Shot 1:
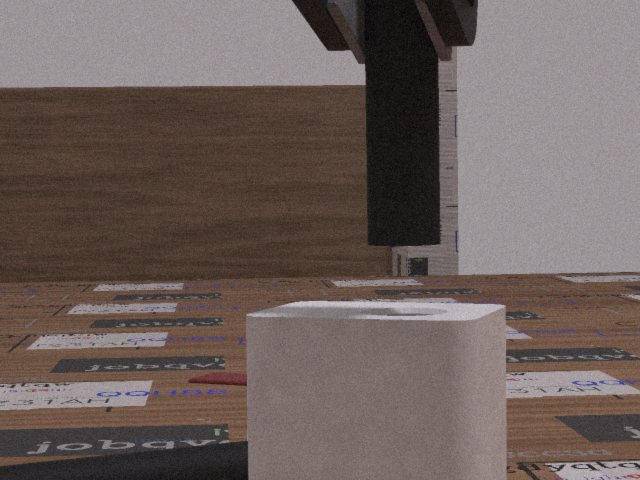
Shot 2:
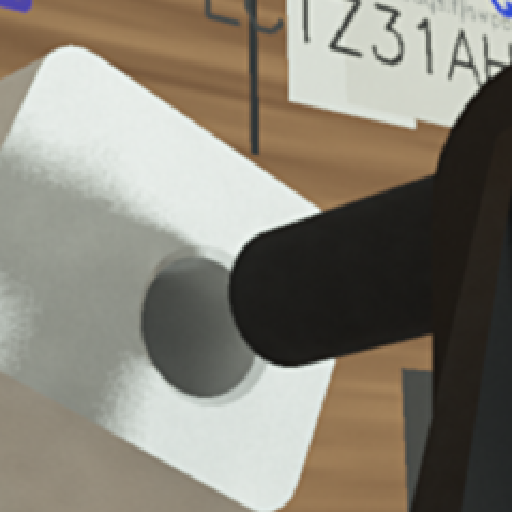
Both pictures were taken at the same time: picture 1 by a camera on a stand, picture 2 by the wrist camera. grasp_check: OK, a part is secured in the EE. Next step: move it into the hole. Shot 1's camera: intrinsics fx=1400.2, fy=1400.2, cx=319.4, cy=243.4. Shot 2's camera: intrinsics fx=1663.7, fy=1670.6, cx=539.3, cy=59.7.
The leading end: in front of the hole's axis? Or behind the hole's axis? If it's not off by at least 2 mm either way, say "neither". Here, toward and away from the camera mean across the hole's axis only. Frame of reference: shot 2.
neither
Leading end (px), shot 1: (403, 244)
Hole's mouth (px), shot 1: (404, 311)
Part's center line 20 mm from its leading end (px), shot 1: (402, 147)
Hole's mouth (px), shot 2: (207, 324)
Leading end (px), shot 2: (285, 297)
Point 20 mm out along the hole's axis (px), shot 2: (319, 290)
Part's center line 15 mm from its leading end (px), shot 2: (376, 271)
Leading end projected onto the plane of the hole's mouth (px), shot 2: (208, 321)
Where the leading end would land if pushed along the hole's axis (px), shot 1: (404, 311)
